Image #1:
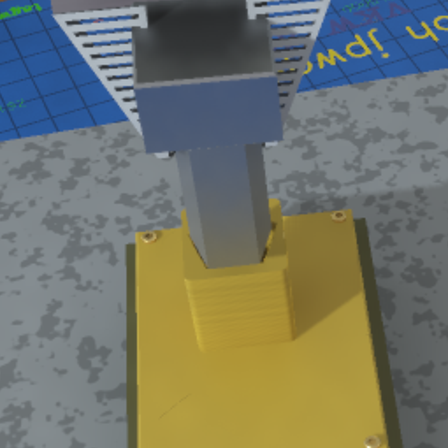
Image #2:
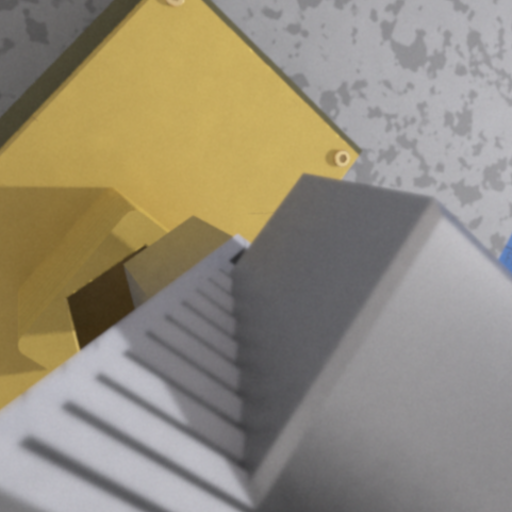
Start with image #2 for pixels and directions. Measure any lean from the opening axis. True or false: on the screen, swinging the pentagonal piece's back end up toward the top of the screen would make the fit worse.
True

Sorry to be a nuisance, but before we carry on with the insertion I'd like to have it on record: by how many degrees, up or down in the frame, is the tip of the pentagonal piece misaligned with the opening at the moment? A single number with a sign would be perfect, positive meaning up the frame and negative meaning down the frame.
-2°

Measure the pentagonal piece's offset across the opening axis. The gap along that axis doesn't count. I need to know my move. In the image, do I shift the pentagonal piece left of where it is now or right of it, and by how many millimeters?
Left of it, 8.7 mm

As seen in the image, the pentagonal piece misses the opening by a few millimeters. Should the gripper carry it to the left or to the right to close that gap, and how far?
To the left, 8.7 mm

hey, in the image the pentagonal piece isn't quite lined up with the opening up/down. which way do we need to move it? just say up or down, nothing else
down

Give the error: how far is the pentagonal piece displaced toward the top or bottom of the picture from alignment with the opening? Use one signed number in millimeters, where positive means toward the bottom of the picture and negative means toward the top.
-10.0 mm

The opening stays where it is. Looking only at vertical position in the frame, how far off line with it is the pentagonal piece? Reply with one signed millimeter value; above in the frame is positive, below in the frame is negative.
+10.0 mm
